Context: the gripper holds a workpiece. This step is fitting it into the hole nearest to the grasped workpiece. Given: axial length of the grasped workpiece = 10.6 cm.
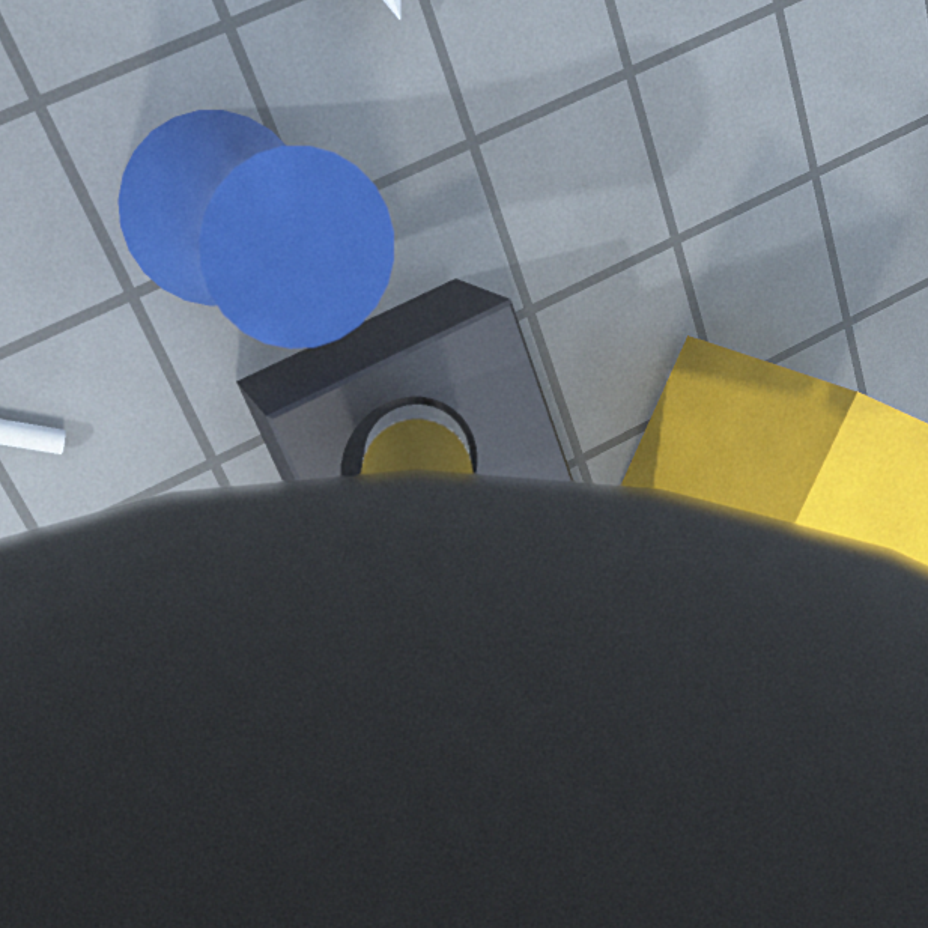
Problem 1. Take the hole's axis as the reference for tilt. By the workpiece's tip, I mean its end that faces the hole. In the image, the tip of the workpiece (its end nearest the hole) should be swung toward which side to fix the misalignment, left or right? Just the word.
left

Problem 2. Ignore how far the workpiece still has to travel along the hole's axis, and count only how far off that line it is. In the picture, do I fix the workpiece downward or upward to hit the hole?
Fix it downward in the picture.
